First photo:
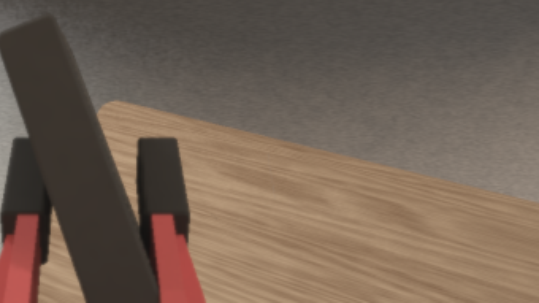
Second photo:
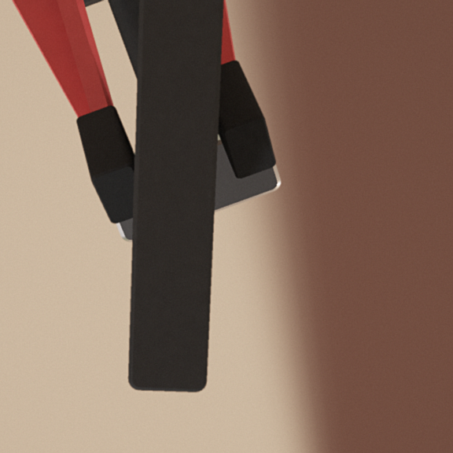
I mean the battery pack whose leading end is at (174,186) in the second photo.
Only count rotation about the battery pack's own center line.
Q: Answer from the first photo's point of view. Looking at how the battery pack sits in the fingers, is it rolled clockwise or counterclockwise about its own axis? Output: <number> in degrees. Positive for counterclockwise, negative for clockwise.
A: 22
